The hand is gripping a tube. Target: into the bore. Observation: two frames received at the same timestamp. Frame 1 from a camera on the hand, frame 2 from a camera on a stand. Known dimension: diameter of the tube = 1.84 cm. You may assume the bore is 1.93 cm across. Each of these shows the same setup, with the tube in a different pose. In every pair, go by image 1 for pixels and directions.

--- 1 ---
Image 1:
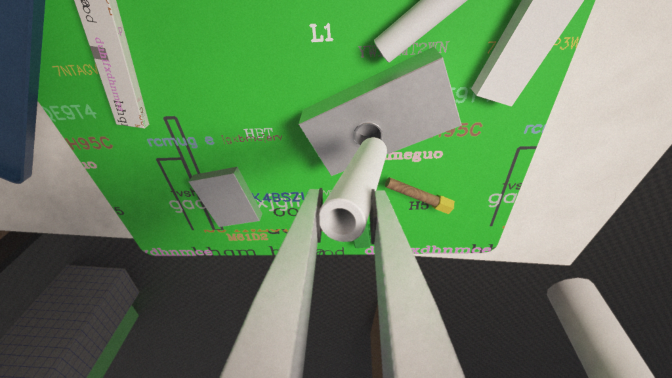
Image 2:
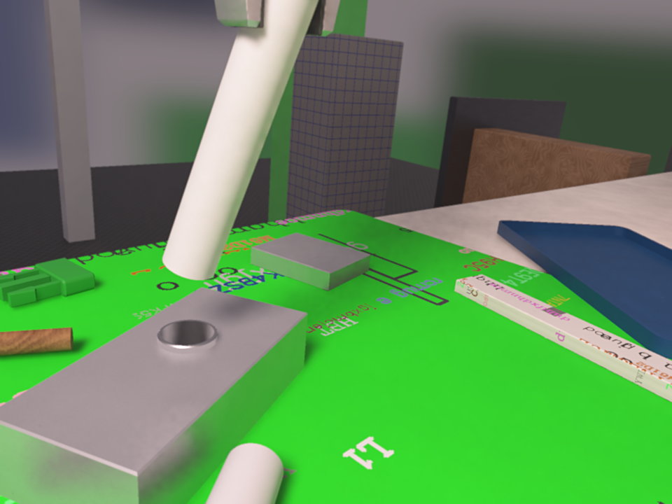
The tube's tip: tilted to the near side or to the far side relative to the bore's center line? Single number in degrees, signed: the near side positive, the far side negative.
-17
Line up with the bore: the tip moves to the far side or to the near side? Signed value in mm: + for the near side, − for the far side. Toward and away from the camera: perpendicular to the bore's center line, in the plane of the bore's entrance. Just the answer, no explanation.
-4.2
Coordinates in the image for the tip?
(373, 151)

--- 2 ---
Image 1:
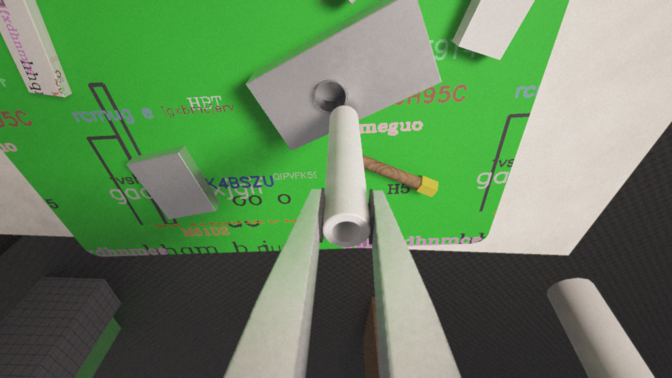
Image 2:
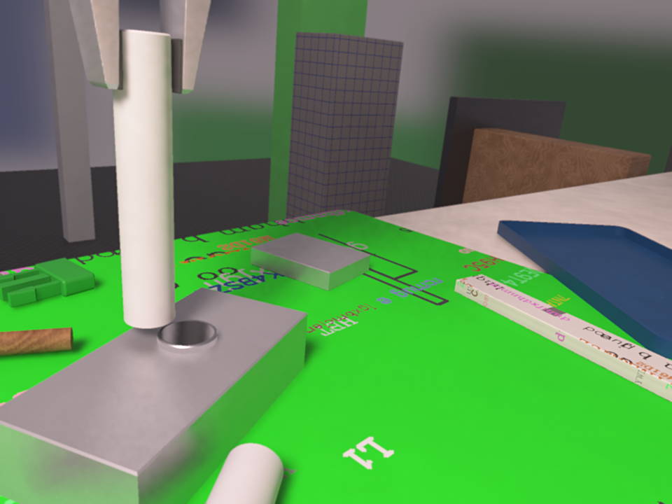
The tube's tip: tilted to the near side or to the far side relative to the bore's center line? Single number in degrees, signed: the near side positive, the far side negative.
0
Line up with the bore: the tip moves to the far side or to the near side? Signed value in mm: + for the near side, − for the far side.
13.2
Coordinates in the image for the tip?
(343, 119)

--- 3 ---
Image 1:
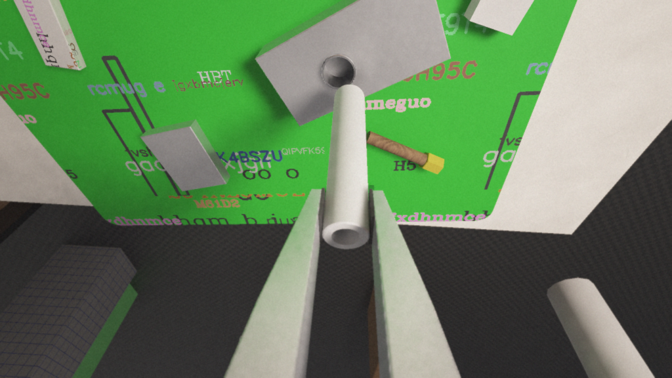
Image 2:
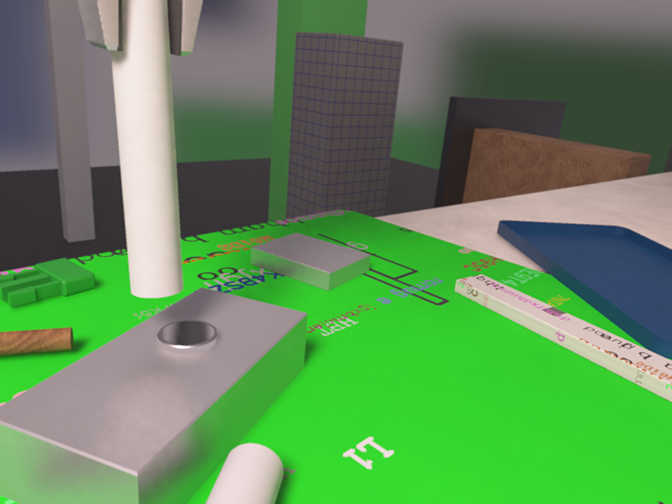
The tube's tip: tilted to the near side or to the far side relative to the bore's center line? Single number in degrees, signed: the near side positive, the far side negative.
5
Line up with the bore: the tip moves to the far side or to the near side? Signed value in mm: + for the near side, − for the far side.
9.3
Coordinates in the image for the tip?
(349, 98)

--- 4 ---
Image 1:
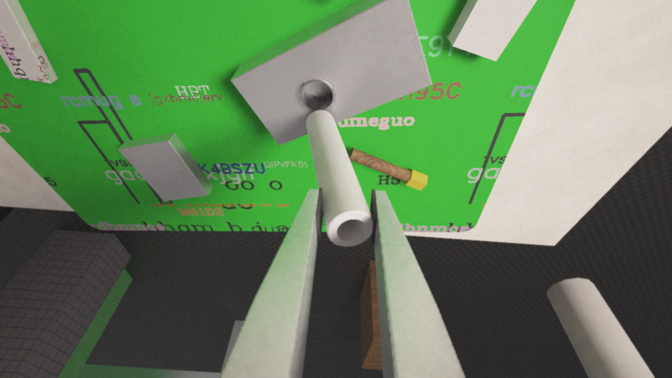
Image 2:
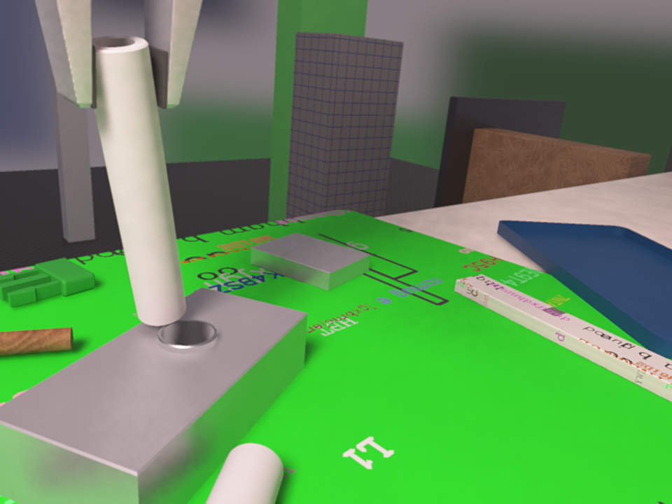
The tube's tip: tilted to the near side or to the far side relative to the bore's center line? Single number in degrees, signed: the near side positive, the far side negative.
-11
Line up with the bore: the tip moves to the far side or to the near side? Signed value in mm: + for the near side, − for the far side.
17.1
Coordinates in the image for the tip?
(320, 123)
